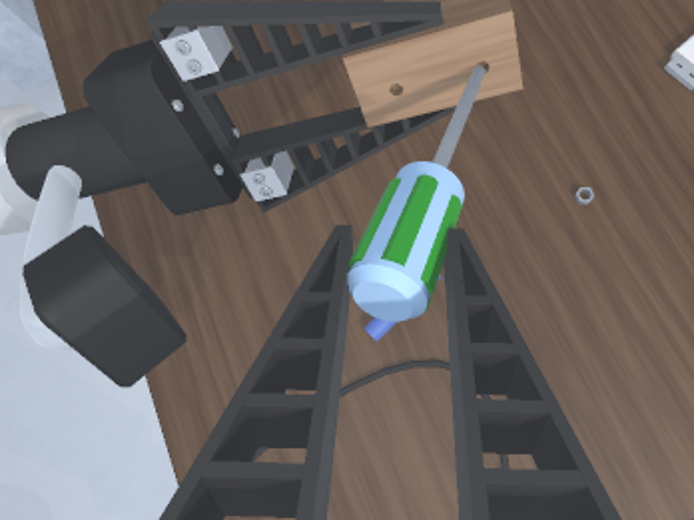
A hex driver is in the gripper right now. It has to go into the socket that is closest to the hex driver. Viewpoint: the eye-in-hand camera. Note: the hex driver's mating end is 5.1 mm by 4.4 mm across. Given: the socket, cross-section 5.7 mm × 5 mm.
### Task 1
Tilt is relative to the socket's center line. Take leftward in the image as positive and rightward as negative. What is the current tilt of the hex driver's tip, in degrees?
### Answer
-17.7°
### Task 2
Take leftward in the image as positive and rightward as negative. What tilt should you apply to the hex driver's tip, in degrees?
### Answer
17.7°
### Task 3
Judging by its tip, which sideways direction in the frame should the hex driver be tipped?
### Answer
Left
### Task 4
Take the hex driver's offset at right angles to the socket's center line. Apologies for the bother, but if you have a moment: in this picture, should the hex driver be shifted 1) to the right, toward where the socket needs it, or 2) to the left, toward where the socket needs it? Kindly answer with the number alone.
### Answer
1
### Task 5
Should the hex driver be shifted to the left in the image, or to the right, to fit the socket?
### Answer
It should be shifted to the right.
